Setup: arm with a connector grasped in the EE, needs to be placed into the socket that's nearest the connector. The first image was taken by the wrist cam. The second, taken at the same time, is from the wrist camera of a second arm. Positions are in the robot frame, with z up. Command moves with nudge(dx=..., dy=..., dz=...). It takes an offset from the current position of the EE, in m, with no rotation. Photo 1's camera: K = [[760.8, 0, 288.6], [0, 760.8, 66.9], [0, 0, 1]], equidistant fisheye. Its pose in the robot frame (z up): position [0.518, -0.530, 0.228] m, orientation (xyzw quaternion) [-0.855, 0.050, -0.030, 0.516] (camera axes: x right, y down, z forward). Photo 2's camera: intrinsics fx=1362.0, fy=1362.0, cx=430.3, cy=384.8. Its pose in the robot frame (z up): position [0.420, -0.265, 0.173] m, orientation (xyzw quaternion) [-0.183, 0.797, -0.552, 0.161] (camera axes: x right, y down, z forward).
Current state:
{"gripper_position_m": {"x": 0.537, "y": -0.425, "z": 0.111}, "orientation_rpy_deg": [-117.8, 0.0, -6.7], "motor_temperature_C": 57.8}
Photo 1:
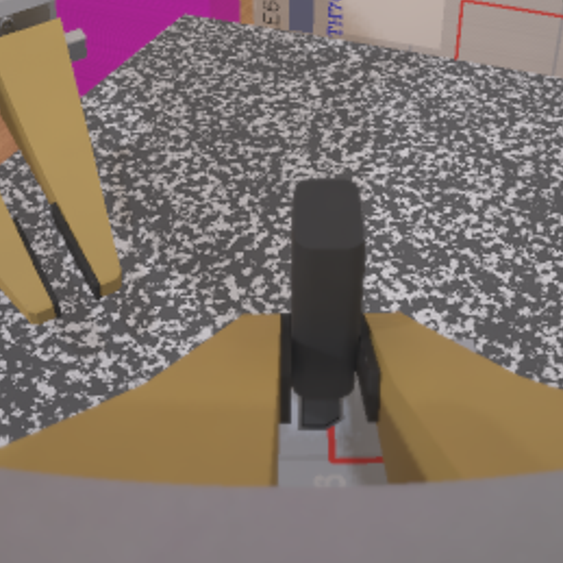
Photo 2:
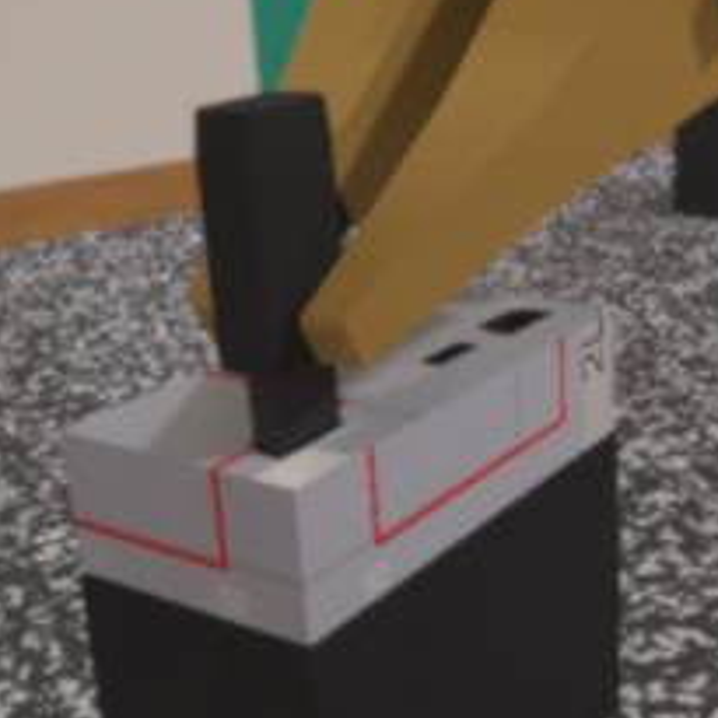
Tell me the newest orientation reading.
[-117.8, 0.0, -6.7]
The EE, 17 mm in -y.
nudge(dx=0.000, dy=-0.017, dz=0.000)
